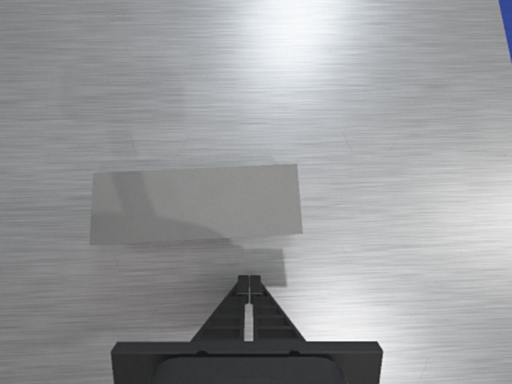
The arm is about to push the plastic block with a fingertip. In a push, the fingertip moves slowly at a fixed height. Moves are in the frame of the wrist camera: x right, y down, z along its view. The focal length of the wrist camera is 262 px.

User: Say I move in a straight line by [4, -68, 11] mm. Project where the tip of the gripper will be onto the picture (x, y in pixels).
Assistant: [255, 175]

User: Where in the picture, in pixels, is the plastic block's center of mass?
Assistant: [202, 206]

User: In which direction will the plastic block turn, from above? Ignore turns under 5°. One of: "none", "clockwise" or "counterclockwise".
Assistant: counterclockwise

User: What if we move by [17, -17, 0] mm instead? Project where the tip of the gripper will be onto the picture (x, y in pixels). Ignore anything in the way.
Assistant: [276, 253]

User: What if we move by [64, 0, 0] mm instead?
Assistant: [349, 279]

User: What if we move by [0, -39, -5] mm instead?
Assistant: [249, 219]
